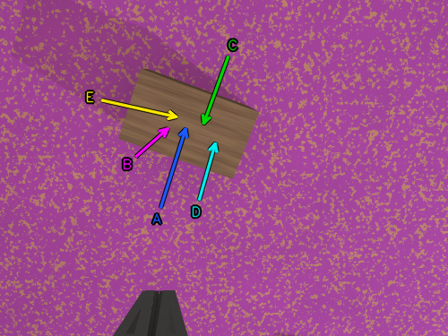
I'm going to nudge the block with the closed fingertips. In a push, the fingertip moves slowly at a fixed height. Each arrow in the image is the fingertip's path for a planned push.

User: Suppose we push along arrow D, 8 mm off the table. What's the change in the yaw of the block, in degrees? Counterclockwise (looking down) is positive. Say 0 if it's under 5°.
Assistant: 26
